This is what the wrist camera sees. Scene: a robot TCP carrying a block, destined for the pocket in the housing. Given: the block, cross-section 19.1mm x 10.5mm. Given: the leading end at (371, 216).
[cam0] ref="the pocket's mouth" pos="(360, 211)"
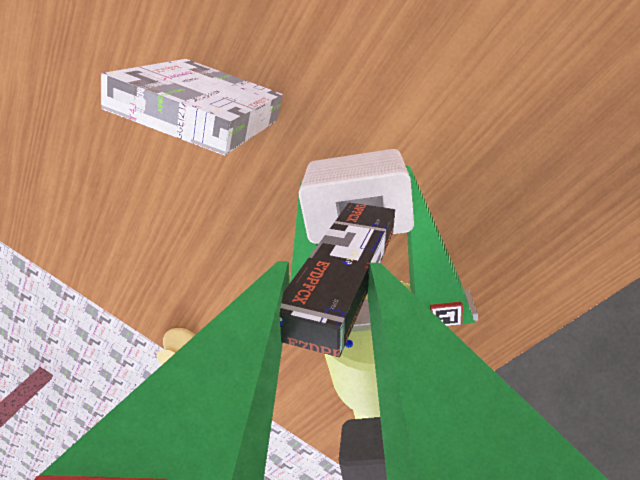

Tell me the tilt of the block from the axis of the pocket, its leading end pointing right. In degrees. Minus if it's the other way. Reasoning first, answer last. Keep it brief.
Leading end at (371, 216)
50 mm back along its center line: (331, 286)
If it were straight, that would be at (378, 285)
The difference has a component of 46.6 px left
At about 3.36 px/mm, that's 46.6 / 3.36 = 13.9 mm
Its tail end leans asin(13.9 / 50) = 16° that way, so its leading end points right
=> 16

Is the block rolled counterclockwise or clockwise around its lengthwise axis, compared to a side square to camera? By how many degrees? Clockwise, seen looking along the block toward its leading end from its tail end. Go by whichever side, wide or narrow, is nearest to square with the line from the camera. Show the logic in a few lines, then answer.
Across its leading end, its midline runs from (350, 213) to (393, 220)
Square to the camera, that would run from (352, 206) to (390, 227)
So it's rolled about 23° counterclockwise
=> Counterclockwise, 23°

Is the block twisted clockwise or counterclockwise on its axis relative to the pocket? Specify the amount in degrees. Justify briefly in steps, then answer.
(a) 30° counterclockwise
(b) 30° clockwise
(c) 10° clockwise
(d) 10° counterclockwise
Across its leading end, its midline runs from (350, 213) to (393, 220)
Matched to the pocket, that would run from (350, 217) to (393, 216)
So it's rolled about 10° clockwise
=> c

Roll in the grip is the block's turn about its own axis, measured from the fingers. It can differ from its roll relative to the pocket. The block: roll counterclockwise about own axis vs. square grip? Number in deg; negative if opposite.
1

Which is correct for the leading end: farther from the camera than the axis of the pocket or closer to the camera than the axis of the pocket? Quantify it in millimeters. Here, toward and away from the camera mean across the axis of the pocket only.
Closer, 2.1 mm

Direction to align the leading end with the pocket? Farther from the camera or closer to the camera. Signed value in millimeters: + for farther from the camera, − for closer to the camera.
2.1

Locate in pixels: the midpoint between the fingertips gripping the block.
(328, 277)

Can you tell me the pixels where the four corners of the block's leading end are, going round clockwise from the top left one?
(350, 203), (394, 209), (392, 230), (349, 223)

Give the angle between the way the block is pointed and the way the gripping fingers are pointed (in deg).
19°

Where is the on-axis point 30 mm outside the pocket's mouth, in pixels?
(362, 243)

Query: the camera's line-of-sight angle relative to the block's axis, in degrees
29°

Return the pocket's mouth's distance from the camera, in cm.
17.5 cm

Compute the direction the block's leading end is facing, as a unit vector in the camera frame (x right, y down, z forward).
[0.34, -0.47, 0.81]

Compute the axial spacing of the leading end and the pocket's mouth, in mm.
11.2 mm

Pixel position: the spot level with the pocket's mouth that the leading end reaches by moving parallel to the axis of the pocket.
(370, 206)
